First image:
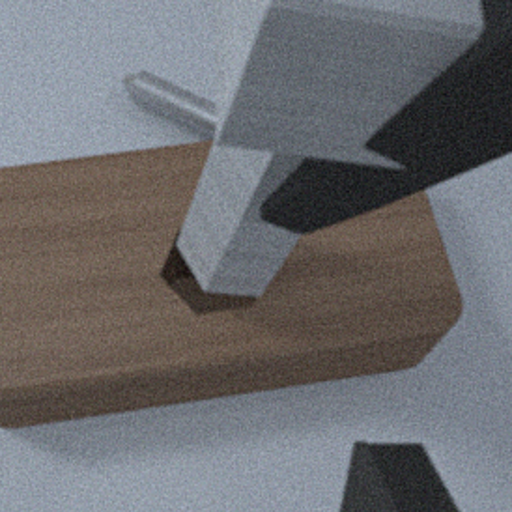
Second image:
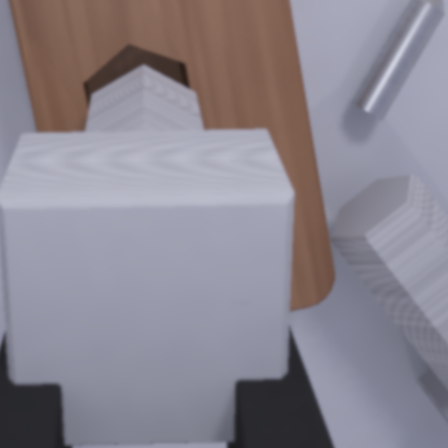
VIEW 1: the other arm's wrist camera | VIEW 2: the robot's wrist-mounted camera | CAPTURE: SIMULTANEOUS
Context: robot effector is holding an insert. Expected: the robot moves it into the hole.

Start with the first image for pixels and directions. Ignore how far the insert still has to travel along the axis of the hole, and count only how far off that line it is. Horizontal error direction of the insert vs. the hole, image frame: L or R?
R

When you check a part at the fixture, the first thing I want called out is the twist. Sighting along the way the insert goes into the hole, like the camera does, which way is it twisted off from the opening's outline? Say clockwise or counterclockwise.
clockwise

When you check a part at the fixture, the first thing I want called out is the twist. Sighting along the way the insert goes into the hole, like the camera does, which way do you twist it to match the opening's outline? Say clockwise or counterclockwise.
counterclockwise

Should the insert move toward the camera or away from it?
toward

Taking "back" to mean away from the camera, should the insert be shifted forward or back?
forward

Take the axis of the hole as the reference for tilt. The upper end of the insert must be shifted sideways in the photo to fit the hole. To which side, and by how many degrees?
Left, 9°

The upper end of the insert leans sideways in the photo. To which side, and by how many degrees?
Right, 9°
